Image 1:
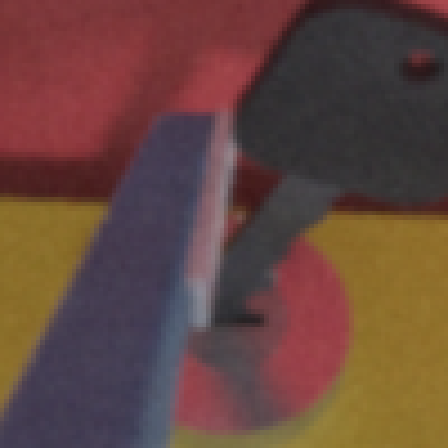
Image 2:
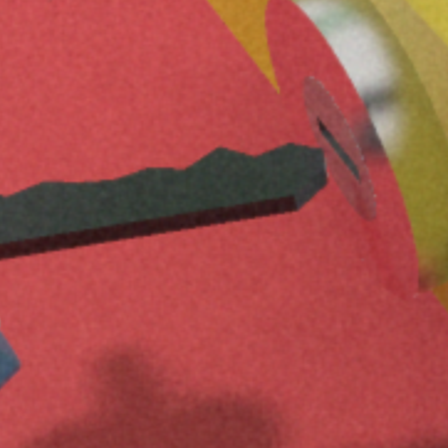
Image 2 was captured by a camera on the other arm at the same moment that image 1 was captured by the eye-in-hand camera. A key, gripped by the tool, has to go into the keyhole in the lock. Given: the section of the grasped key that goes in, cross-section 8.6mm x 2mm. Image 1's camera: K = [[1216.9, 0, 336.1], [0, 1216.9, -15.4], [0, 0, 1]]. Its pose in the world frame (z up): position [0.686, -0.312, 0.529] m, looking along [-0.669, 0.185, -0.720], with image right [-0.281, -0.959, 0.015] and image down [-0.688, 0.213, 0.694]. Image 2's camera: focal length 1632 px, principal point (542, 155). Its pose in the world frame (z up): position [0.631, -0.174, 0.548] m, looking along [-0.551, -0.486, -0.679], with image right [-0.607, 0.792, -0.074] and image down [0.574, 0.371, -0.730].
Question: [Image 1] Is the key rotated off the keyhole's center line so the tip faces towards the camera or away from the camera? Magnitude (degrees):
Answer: Away, 1 degree

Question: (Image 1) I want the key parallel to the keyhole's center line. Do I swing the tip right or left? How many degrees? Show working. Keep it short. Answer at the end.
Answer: Tip at (217, 310)
50 mm back along its center line: (409, 69)
If it were straight, that would be at (229, 30)
The difference has a component of 183.1 px right
At about 10.36 px/mm, that's 183.1 / 10.36 = 17.7 mm
Its tail end leans asin(17.7 / 50) = 21° that way, so its tip points left
Final answer: Right, 21 degrees

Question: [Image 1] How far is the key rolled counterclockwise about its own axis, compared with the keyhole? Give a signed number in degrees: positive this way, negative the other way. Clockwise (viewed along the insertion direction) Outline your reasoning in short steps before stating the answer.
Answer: Across its tip, its midline runs from (207, 308) to (226, 313)
Matched to the keyhole, that would run from (207, 308) to (226, 313)
So it's rolled about 0°
Final answer: 0

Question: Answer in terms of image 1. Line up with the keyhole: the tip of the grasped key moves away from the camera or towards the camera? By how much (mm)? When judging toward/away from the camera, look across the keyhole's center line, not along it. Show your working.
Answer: Image 1: tip at (217, 310), keyhole at (230, 317)
Image 2: tip at (325, 165), keyhole at (339, 149)
Let g be the gap along the axis, d the offset away from image 1's camera, and s the offset to the right in image 1
s ≈ -1.7 mm
In image 1 it looks 0.7 mm out along the axis: 0.51 g + 0.86 d + 0.01 s = 0.7
In image 2 it looks 1.7 mm out along the axis: 0.97 g + 0.15 d + 0.17 s = 1.7
Solving: g = 2.1 mm, d = -0.4 mm
Final answer: Away, 0.4 mm

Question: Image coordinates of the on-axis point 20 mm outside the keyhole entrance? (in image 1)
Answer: (236, 224)

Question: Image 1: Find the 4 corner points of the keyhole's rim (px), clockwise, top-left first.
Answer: (195, 308), (266, 310), (265, 326), (194, 324)

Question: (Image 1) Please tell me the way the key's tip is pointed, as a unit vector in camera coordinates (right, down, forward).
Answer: [-0.44, 0.64, 0.63]

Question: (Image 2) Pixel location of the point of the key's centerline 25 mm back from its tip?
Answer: (46, 211)

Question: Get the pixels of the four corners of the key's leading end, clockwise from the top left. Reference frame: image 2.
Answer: (323, 148), (326, 164), (328, 183), (325, 167)

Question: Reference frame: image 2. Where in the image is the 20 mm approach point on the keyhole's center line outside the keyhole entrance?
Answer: (134, 239)

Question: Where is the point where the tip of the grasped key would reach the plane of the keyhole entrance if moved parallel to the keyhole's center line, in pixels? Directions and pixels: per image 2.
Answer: (346, 156)

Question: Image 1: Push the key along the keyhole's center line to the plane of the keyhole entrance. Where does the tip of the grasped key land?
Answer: (216, 319)

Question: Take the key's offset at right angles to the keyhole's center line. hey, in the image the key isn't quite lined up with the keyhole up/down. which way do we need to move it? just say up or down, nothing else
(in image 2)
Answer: up

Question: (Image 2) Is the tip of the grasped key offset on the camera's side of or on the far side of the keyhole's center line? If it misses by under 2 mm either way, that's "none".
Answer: none
